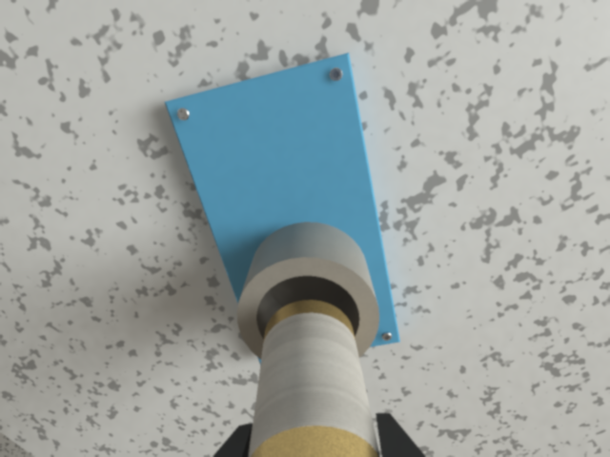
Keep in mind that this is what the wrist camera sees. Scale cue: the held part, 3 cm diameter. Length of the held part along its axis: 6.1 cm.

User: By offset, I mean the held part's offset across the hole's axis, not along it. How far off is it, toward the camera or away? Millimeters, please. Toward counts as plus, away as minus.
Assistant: -5.1 mm

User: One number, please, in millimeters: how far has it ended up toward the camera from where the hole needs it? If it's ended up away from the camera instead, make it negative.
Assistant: -5.1 mm

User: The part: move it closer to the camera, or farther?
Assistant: Closer

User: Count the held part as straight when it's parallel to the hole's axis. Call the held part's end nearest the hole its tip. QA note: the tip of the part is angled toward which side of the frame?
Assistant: Left
